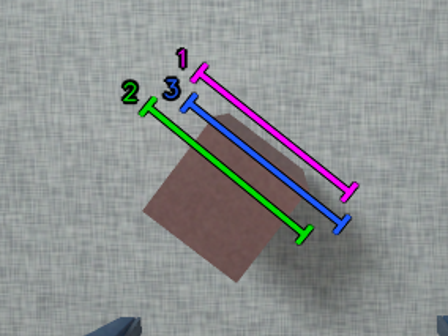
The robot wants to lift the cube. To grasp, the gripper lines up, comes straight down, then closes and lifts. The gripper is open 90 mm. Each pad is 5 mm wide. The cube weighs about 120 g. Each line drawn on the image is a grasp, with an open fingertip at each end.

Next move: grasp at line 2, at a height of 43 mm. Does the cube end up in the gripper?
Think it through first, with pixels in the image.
Open fingertips: (147, 106) and (304, 234)
Way in: clear.
The fingers overlap it by 8 mm from their tips.
Width at the pads: 50 mm
Once gripped, the pads press on it head-on.
Weight: about 120 g
Center of mass: (232, 187), 8 mm horizontally from the middle of where it's gripped
The pads can hold that.
Answer: Yes
